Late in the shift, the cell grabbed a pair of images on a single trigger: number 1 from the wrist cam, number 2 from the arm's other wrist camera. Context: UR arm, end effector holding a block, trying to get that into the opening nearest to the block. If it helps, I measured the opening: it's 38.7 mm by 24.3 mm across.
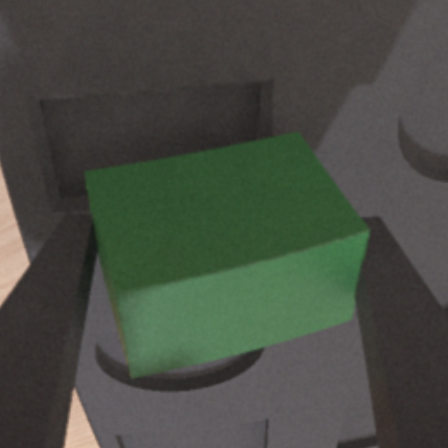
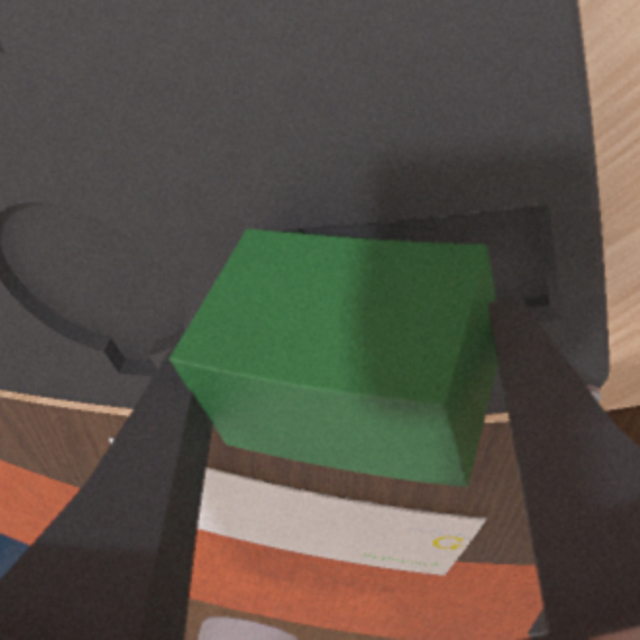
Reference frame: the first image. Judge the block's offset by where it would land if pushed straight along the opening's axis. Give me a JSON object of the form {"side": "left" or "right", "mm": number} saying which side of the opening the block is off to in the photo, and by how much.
{"side": "right", "mm": 6.1}
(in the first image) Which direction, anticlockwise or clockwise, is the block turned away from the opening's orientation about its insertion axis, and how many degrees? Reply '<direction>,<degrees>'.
clockwise,2
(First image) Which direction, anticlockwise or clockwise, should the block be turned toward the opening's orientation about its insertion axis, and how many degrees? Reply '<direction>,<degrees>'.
anticlockwise,2
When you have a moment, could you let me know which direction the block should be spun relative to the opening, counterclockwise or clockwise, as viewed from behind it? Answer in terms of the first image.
Counterclockwise
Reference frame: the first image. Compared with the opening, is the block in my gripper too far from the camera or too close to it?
It's too far from the camera.
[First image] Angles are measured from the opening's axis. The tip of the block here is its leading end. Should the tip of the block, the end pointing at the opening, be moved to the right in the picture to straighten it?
Yes
